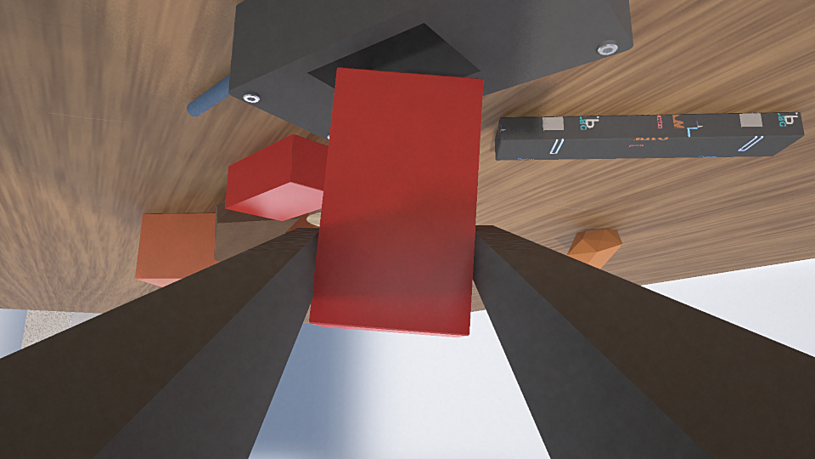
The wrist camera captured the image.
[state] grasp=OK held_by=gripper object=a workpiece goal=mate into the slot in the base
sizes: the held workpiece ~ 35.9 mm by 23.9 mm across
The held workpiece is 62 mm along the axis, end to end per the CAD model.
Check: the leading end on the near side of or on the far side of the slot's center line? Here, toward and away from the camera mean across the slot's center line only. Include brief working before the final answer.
Leading end at (409, 93), slot at (393, 72)
Gap along the axis ≈ 8.3 mm
Pushed straight in, it lands at (409, 65)
Its miss has a component of 6.5 px to the near side
Scale that way ≈ 1.91 px/mm
Offset = 6.5 / 1.91 = 3.4 mm
Final answer: Near side
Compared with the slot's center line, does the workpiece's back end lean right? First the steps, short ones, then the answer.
Leading end at (409, 93)
50 mm back along its center line: (394, 281)
If it were straight, that would be at (408, 280)
The difference has a component of 14.7 px left
At about 4.07 px/mm, that's 14.7 / 4.07 = 3.6 mm
Its back end leans asin(3.6 / 50) = 4° that way, so its leading end points right
Final answer: No
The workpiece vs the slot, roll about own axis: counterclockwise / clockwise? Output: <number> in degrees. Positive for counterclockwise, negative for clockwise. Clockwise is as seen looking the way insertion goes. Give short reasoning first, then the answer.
Across its leading end, its midline runs from (341, 88) to (477, 99)
Matched to the slot, that would run from (358, 106) to (468, 79)
So it's rolled about 37° clockwise
Final answer: -37
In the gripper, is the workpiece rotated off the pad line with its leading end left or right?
Right
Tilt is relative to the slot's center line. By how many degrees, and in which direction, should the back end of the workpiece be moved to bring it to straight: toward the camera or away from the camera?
3°, toward the camera
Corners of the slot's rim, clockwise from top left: (306, 72), (424, 22), (480, 71), (370, 109)
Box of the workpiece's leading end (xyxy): [337, 66, 483, 116]
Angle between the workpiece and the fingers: 68°
